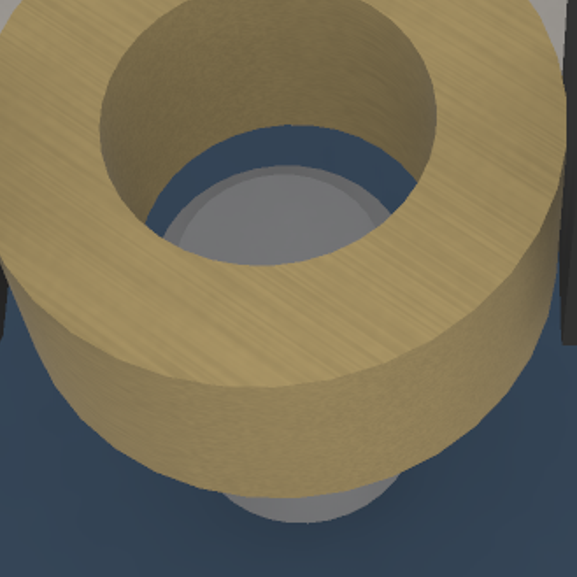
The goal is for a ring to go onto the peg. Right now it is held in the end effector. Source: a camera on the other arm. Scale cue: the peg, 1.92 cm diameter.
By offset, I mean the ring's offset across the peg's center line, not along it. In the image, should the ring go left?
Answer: Yes
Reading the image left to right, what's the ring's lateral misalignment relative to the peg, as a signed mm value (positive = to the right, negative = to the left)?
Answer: +0.9 mm
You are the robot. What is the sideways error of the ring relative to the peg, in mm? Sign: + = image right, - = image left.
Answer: +0.9 mm
